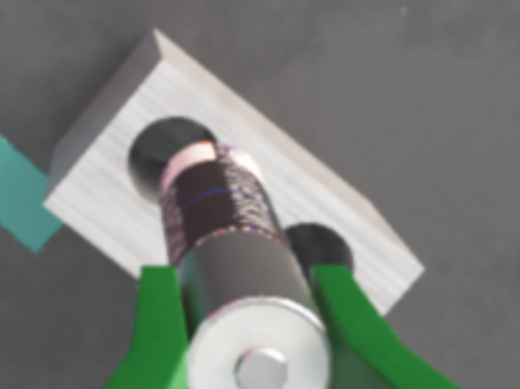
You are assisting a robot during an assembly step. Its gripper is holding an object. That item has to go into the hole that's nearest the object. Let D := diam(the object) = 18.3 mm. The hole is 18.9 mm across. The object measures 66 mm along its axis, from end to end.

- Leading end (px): [210, 191]
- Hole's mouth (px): [175, 163]
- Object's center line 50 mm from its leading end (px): [245, 315]
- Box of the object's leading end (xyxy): [158, 141, 262, 240]
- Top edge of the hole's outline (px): [175, 116]
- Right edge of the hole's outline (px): [223, 163]
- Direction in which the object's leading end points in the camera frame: [0.00, -0.21, 0.98]
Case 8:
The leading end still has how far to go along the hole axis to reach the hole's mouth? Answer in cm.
Unclear from nearly end-on: roughly 0.7 to 3 cm. A side view would help.
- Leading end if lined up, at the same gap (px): [182, 193]
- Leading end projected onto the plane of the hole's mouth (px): [200, 162]
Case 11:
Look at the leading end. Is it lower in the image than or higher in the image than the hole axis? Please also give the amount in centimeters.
0.0 cm
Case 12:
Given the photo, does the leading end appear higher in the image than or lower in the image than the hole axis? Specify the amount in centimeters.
0.0 cm
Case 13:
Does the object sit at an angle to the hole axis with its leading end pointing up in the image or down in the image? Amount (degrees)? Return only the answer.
Up, 4°
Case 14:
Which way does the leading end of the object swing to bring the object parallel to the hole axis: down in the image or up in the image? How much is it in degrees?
Down, 4°
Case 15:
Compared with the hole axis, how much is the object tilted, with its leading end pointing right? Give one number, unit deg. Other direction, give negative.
0
